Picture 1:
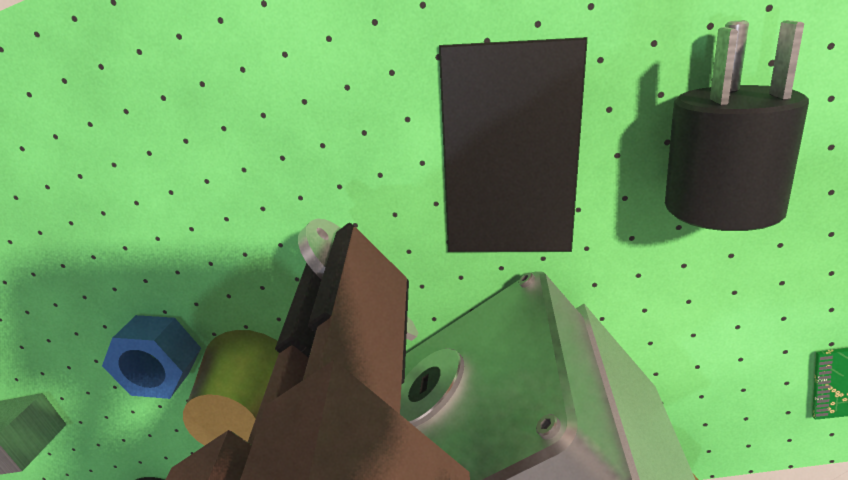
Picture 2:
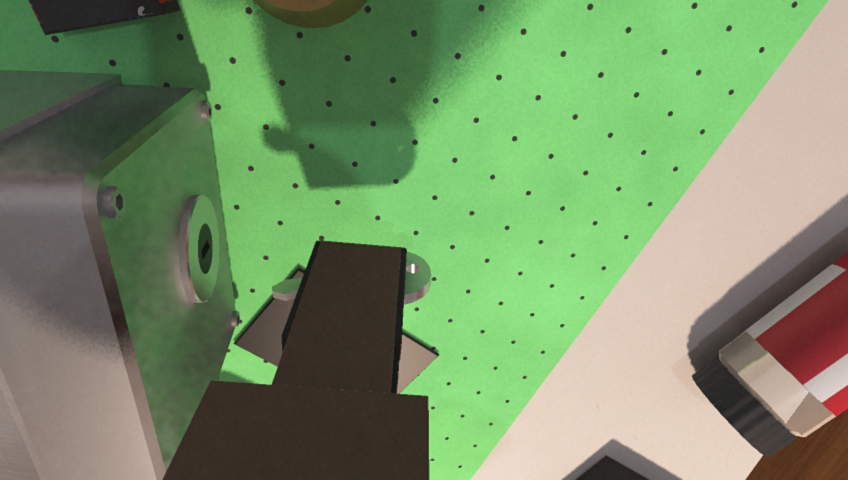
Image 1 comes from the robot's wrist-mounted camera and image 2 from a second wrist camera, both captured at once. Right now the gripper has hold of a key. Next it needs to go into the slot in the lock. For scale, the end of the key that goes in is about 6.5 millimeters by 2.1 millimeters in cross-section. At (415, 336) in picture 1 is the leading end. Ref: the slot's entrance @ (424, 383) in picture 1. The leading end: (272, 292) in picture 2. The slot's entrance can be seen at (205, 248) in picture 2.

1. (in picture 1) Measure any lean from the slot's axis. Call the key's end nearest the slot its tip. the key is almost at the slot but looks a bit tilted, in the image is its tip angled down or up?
its tip is angled down.

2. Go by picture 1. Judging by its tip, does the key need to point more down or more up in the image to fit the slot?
up

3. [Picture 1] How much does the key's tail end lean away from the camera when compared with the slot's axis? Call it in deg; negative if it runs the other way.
8

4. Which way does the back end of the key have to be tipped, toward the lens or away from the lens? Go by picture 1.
Toward the lens

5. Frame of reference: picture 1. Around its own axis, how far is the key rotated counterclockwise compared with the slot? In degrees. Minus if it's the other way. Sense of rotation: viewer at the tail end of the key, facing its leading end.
2

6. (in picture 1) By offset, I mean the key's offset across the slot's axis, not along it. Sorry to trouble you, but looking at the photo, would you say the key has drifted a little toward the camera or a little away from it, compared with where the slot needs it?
toward

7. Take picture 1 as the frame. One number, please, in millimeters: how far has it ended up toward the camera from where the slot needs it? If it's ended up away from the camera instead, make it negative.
+8.6 mm
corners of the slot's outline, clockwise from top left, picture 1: (422, 377), (428, 373), (426, 390), (419, 394)
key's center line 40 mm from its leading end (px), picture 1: (309, 228)
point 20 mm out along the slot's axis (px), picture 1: (377, 338)
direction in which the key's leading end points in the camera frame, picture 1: [0.68, 0.73, 0.13]
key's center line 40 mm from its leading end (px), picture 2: (425, 271)
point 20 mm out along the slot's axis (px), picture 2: (289, 248)
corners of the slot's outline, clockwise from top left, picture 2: (208, 237), (209, 246), (202, 260), (200, 250)
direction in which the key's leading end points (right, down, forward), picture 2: [-0.97, 0.12, -0.22]
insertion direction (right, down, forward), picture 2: [-0.99, 0.00, -0.13]
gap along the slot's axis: 15.6 mm
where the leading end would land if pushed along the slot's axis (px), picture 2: (208, 293)
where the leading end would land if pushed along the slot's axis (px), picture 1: (452, 373)

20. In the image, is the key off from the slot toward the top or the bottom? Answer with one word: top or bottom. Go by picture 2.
bottom

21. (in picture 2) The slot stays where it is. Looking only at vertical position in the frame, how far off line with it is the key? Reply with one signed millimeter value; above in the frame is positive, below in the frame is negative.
-11.0 mm

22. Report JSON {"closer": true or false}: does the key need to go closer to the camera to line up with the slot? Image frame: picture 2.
{"closer": true}

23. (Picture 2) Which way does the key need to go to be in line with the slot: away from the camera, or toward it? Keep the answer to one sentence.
It needs to go toward the camera.
